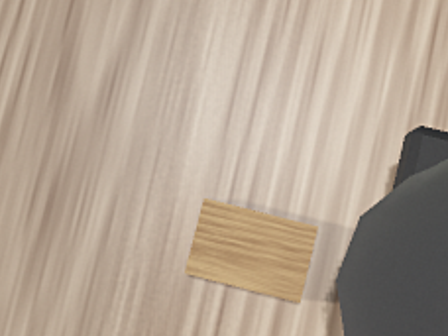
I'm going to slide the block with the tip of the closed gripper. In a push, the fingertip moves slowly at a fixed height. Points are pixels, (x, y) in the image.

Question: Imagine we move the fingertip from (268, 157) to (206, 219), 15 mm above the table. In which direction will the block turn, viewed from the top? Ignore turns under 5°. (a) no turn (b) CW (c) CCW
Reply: c
